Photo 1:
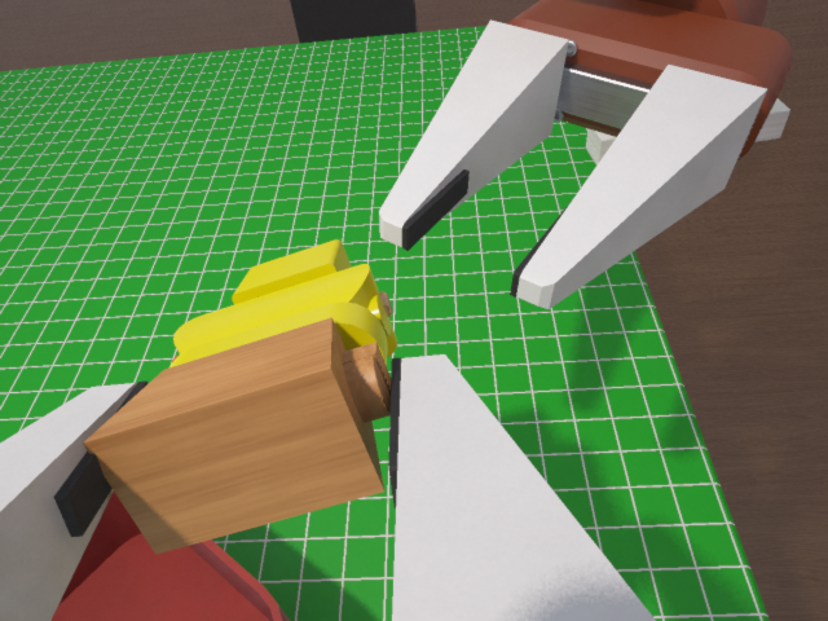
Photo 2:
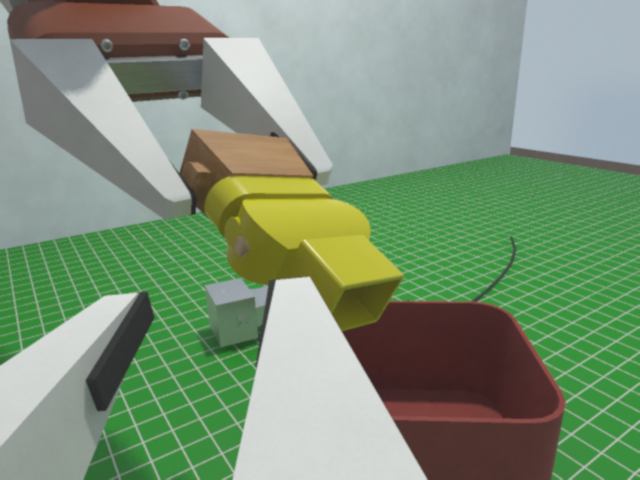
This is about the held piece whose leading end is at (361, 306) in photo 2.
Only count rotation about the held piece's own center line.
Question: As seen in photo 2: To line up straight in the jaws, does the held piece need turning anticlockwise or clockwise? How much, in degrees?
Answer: Anticlockwise, 13°
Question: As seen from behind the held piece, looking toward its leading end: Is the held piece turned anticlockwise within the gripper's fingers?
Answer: Yes
